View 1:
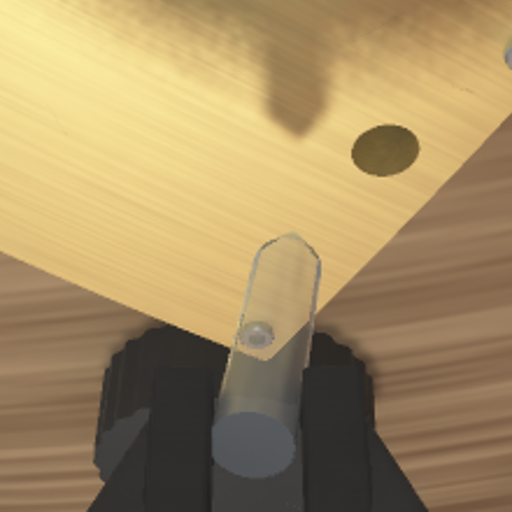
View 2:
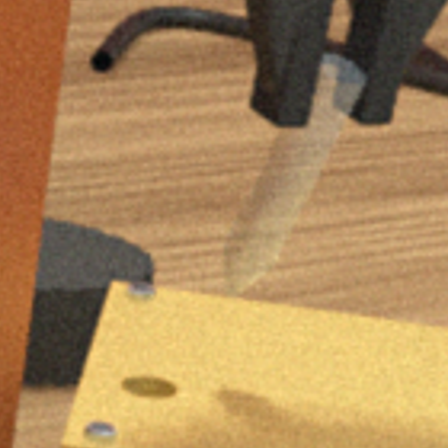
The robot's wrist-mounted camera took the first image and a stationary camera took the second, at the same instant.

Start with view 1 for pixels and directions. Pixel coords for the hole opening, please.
(385, 151)
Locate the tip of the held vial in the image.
(292, 238)
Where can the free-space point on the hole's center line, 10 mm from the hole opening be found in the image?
(393, 199)
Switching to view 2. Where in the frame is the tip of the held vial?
(229, 292)
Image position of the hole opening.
(149, 386)
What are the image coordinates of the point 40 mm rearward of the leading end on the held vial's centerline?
(331, 87)
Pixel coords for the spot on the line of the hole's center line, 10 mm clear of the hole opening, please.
(157, 330)
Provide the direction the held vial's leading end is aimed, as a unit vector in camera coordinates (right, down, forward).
[-0.28, 0.73, 0.62]
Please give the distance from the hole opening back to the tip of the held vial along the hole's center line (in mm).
14.9 mm
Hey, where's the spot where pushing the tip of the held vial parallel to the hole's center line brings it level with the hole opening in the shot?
(216, 376)
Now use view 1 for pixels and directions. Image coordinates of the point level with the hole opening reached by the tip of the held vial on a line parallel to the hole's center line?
(287, 163)
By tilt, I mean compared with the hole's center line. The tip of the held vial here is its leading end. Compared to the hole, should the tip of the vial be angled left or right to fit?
Left.
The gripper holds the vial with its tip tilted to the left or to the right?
The tip is tilted to the right.
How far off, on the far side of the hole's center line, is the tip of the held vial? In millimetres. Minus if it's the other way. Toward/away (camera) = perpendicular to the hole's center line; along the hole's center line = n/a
0.0
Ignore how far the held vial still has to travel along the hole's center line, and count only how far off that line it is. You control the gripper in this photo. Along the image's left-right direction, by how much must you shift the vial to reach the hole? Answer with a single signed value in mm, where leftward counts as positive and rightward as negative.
-13.7 mm
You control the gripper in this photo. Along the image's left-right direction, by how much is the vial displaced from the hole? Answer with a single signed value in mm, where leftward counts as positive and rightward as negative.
+13.7 mm
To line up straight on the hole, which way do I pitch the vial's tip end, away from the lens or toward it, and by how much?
Toward the lens, 16.9°
